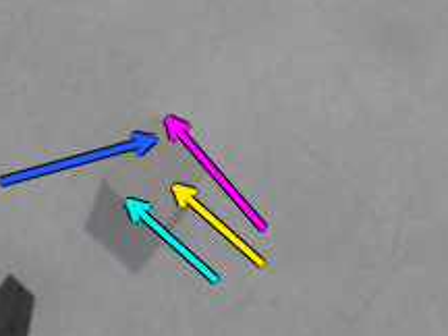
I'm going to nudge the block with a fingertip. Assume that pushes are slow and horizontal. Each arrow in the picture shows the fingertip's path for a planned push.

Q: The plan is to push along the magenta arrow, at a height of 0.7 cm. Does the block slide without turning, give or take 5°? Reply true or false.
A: false
